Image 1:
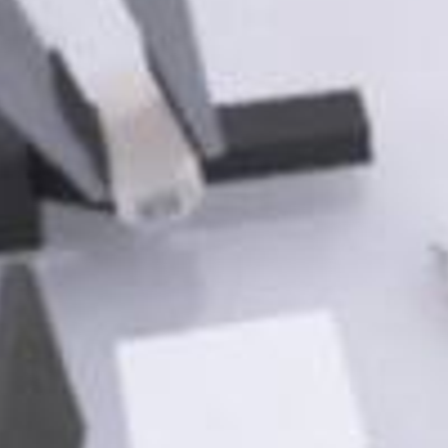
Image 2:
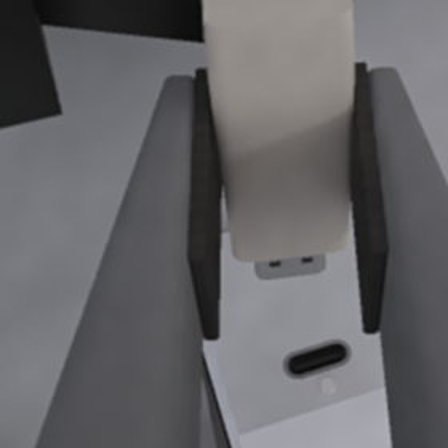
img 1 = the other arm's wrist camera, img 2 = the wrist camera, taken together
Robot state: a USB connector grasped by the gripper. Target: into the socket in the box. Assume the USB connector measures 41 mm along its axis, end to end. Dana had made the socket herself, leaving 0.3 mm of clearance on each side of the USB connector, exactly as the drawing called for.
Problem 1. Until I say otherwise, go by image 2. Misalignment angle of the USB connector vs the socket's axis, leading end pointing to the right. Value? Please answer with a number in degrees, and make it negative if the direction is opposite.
+1.2

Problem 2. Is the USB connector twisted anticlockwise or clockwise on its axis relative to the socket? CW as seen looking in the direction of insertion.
clockwise

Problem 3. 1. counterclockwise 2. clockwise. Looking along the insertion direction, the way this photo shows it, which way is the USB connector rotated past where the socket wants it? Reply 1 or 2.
2

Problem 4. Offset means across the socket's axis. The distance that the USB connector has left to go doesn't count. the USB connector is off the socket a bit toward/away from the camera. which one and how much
toward, 2.4 mm

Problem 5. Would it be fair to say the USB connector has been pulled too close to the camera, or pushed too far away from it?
pulled

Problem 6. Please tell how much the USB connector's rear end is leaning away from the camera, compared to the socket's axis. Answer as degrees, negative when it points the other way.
+2.5
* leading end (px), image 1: (165, 227)
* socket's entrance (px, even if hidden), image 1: (220, 362)
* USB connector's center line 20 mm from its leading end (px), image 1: (149, 149)
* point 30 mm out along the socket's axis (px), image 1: (191, 222)
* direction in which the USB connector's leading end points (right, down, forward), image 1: [0.26, 0.68, -0.69]
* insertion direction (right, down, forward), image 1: [0.26, 0.71, -0.66]
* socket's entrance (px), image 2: (317, 359)
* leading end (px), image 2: (290, 269)
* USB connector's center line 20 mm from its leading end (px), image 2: (284, 158)
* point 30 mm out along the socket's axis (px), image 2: (320, 244)
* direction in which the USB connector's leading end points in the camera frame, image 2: [0.03, 0.67, 0.74]
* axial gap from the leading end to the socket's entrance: 28.4 mm
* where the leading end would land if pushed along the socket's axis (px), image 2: (292, 374)
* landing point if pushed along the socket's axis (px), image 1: (191, 361)
